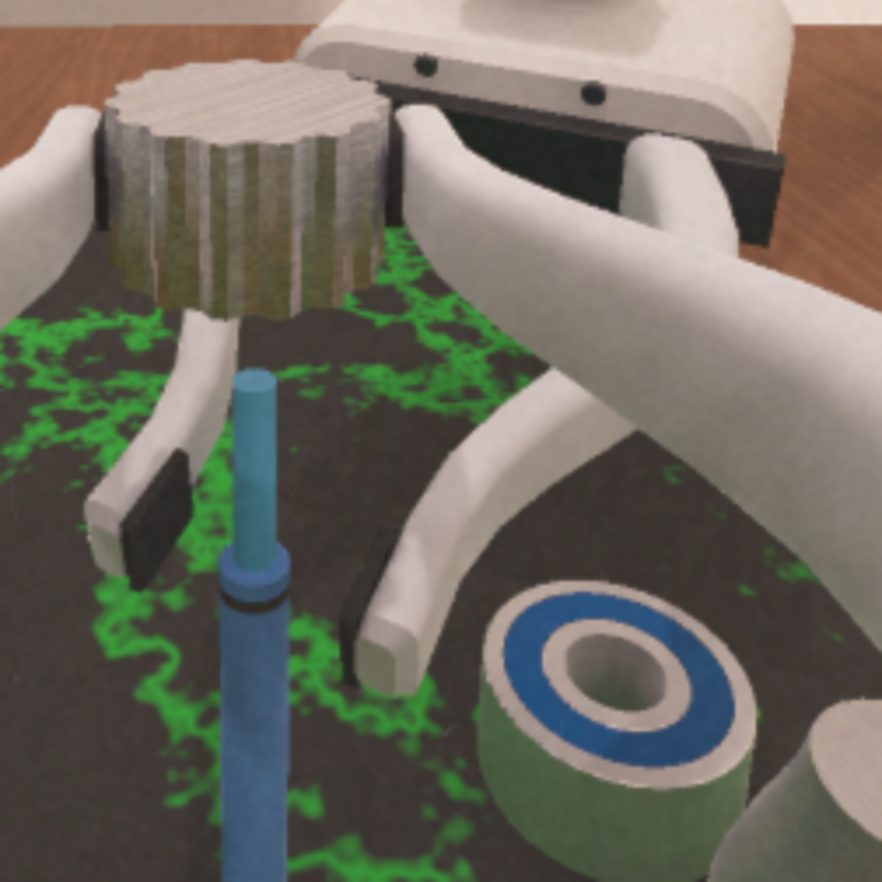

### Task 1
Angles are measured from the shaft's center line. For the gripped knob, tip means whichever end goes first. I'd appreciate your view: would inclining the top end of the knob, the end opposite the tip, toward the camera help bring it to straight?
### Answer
No
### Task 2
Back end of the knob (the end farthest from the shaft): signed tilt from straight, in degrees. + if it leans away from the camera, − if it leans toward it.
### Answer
-2°
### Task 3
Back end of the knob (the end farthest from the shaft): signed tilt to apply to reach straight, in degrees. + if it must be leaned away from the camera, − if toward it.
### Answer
2°
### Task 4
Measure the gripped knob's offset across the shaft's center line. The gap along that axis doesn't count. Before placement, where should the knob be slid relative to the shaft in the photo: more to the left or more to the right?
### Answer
It should be slid more to the right.
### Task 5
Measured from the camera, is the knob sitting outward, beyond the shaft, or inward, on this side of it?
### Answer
Outward
